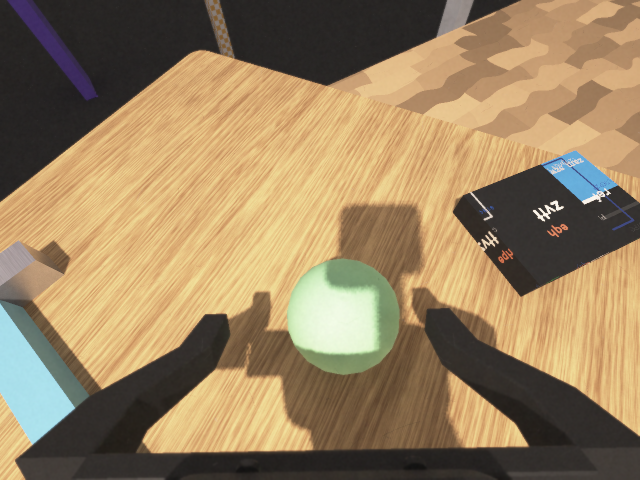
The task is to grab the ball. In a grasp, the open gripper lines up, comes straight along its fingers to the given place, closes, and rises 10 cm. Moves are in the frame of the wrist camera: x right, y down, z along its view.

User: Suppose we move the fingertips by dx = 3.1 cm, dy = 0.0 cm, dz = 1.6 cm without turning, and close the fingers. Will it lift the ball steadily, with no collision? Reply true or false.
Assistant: false

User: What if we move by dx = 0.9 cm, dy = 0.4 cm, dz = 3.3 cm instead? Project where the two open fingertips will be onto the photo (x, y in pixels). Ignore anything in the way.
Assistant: (263, 315) and (420, 311)

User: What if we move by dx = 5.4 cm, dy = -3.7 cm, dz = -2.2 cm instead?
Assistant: (362, 239) and (601, 232)
